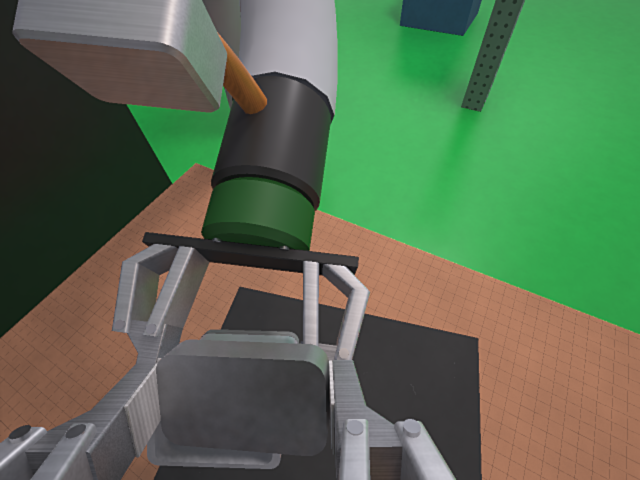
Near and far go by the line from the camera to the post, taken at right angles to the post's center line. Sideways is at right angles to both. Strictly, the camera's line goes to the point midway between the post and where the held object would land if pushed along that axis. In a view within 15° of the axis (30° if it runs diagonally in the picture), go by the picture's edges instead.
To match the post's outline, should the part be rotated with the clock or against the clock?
with
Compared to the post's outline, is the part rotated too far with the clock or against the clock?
against
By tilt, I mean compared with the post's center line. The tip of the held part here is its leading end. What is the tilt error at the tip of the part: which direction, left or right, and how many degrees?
Right, 5°
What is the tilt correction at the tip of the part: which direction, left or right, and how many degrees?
Left, 5°
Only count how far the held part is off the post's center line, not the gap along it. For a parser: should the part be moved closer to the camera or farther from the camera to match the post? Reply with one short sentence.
It should be moved farther from the camera.
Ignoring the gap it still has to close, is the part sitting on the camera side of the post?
Yes
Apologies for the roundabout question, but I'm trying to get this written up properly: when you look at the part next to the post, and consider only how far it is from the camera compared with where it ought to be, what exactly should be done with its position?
Move it farther from the camera
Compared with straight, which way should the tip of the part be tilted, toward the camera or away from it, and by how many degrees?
Away from the camera, 5°
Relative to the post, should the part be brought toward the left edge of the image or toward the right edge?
It should be brought toward the left edge.
